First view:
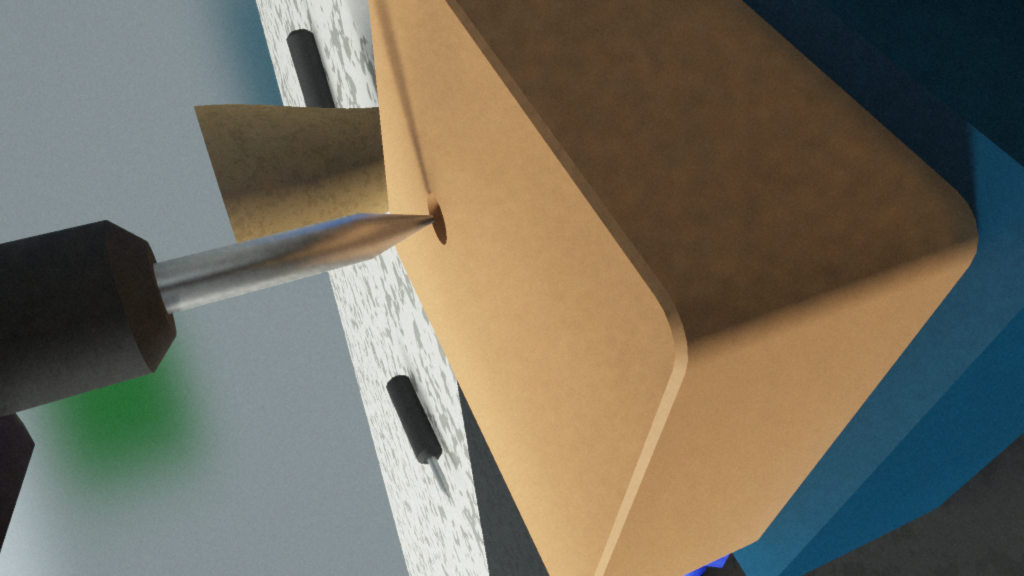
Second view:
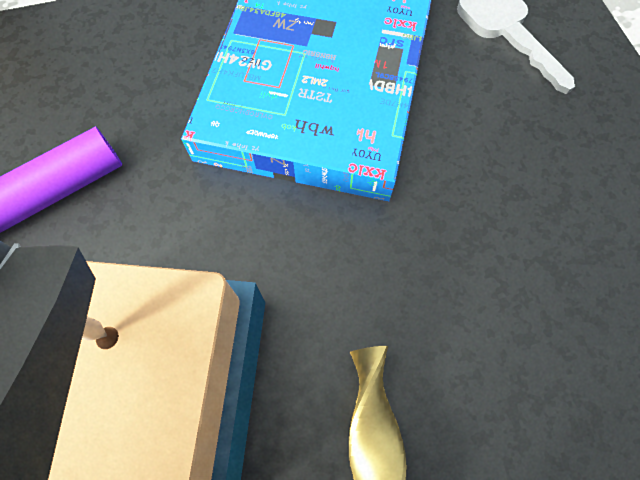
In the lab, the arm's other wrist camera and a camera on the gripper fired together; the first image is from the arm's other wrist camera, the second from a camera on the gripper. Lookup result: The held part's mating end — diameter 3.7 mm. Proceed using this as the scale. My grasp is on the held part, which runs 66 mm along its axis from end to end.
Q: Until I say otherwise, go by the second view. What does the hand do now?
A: It's lined up and straight, so guide it straight in.
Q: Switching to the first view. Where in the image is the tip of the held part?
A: (433, 218)
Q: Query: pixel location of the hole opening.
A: (436, 218)
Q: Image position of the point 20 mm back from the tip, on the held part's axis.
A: (166, 287)
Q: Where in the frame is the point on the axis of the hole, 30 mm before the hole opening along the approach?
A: (14, 335)
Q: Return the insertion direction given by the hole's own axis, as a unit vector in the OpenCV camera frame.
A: [0.91, -0.29, 0.30]
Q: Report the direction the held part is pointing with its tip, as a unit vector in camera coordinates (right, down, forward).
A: [0.91, -0.27, 0.32]
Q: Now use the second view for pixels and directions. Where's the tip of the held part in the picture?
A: (105, 335)
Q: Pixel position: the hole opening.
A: (107, 337)
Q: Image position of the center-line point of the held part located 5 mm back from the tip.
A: (93, 330)
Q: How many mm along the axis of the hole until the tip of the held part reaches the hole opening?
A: 0 mm
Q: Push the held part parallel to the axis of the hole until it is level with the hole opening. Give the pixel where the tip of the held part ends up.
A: (105, 335)
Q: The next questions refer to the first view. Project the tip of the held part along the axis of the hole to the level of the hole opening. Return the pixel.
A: (434, 218)
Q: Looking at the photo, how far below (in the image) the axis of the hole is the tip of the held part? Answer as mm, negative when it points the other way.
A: 0
